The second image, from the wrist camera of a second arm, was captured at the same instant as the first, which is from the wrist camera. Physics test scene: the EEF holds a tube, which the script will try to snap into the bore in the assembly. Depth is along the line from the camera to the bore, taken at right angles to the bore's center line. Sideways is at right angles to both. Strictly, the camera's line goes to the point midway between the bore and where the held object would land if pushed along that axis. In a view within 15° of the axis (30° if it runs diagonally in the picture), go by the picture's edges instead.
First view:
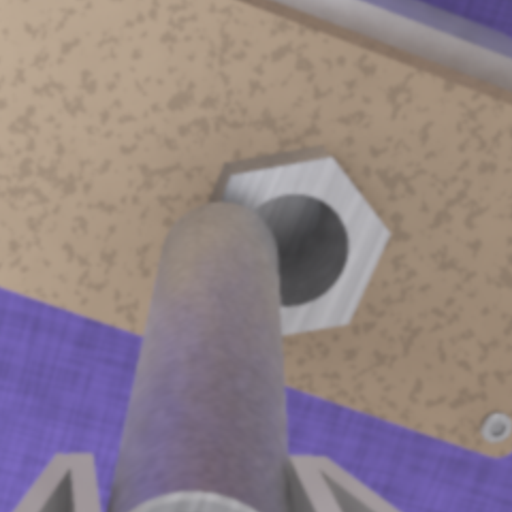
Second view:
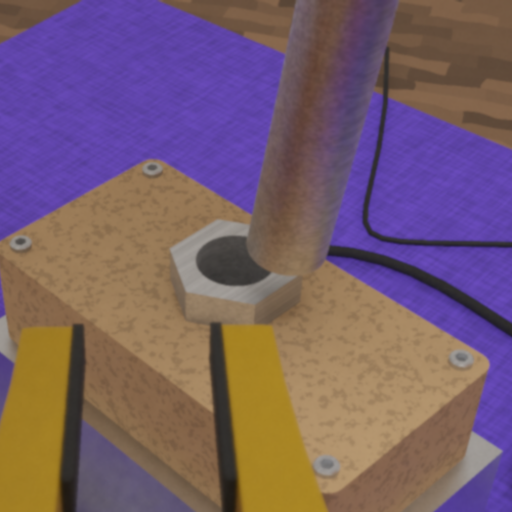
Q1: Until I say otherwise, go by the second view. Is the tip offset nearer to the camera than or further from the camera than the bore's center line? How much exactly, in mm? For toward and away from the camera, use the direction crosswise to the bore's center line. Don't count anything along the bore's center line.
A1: 5.6 mm nearer

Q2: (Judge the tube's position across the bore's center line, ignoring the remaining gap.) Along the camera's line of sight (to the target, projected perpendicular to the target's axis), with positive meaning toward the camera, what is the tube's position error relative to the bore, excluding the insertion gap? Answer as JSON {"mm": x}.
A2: {"mm": 5.6}

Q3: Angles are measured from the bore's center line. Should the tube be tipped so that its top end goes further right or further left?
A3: left

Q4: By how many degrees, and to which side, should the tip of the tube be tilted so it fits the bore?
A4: 6.6° to the right

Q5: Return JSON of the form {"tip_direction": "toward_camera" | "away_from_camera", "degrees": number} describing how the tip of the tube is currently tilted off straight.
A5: {"tip_direction": "away_from_camera", "degrees": 4.0}

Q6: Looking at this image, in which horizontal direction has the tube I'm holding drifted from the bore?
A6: To the right.

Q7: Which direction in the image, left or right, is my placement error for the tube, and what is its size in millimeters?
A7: Right, 11.2 mm
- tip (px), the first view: (219, 260)
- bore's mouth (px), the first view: (291, 251)
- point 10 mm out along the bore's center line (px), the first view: (301, 268)
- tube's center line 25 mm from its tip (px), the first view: (215, 304)
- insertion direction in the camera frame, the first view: [0.00, -0.43, 0.90]
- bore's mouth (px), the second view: (235, 260)
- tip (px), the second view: (286, 247)
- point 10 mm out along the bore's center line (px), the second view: (236, 225)
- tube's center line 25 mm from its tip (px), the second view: (308, 157)
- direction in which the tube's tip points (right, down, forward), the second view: [-0.08, 0.63, 0.77]
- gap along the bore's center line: 9.0 mm
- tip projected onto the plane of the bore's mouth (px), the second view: (283, 278)
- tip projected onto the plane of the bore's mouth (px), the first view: (212, 244)
